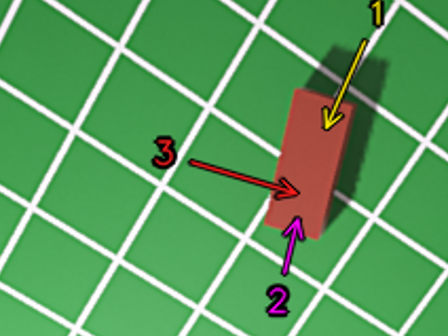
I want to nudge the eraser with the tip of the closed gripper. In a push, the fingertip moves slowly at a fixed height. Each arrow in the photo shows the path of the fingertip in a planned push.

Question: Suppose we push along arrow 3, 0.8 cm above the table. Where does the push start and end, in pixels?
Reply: From (191, 162) to (295, 193)

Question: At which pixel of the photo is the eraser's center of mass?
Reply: (310, 164)

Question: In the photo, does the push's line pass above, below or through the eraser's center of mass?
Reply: Below it

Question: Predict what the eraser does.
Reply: It slides, and turns counterclockwise by about 35° (seen from above).
